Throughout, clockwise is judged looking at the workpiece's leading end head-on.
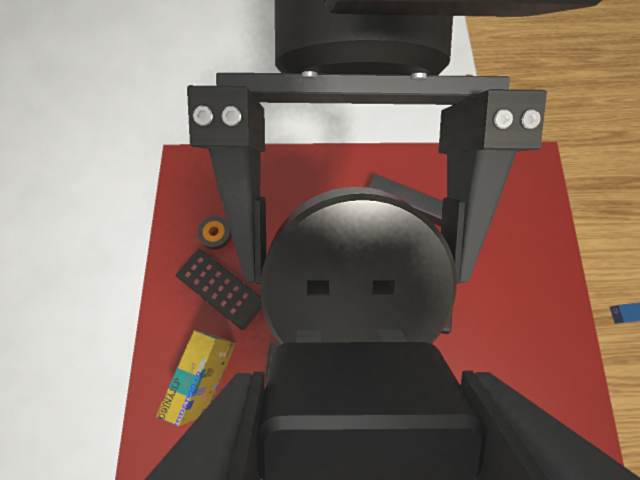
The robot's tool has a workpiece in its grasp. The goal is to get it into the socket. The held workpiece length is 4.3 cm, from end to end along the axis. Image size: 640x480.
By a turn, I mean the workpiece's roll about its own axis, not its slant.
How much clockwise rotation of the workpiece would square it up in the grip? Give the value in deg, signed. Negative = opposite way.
0
